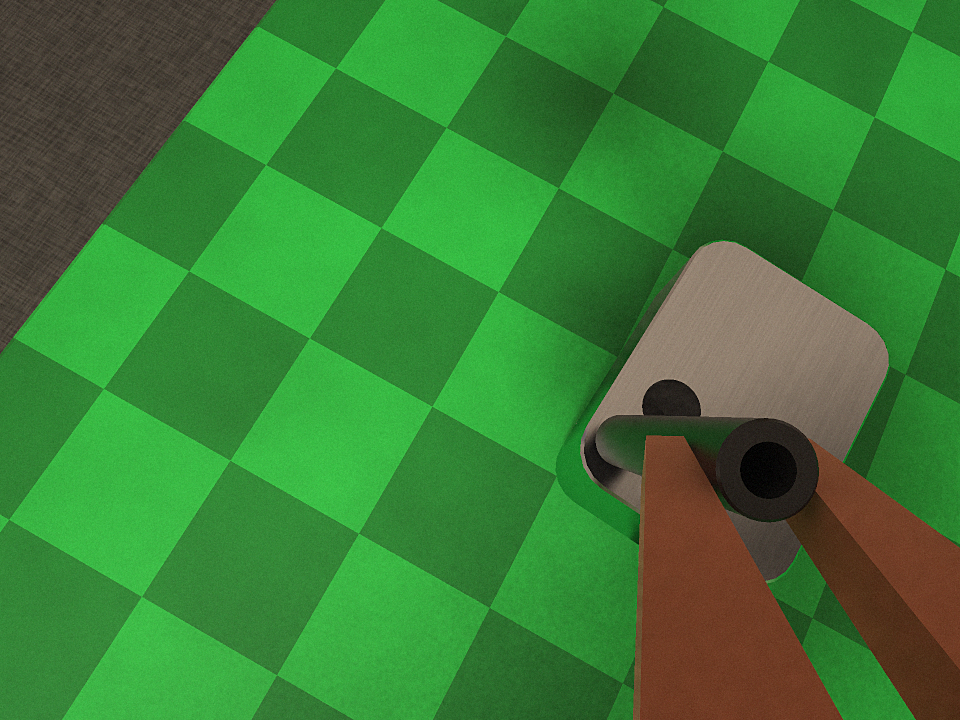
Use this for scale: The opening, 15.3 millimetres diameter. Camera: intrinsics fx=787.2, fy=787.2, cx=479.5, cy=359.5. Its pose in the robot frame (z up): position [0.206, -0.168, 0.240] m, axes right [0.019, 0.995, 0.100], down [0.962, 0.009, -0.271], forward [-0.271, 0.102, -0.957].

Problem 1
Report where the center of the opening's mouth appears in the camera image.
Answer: [671, 408]

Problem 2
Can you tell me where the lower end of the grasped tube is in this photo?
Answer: [621, 440]

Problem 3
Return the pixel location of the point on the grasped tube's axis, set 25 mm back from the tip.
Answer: [642, 444]

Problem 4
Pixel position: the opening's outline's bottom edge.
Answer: [673, 438]

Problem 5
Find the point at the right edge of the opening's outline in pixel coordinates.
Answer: [700, 409]

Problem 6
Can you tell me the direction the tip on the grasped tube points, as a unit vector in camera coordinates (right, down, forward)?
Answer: [0.00, 0.07, 1.00]

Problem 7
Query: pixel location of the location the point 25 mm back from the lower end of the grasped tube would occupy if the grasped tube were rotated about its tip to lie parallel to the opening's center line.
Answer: [653, 420]

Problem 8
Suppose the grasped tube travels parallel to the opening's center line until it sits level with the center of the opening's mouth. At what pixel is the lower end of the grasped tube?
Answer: [618, 442]

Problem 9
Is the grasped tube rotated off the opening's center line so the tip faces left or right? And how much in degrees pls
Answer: 5° right

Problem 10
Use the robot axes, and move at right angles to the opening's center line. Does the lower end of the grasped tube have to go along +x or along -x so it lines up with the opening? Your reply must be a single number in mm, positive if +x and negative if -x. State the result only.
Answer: -8.6

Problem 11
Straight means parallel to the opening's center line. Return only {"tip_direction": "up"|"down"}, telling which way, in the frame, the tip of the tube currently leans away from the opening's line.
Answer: {"tip_direction": "up"}

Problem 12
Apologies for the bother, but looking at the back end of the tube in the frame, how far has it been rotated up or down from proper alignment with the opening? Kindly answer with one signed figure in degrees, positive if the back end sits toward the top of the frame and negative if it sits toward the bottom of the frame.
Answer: -12°

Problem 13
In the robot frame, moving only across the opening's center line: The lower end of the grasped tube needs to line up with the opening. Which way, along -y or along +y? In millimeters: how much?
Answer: 14.4 mm +y

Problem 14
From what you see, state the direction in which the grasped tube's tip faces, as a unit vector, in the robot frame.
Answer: [-0.21, 0.10, -0.97]

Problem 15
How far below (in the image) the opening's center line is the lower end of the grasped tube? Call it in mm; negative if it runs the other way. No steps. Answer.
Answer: 8.9

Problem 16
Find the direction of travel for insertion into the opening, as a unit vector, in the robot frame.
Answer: [0.00, 0.00, -1.00]
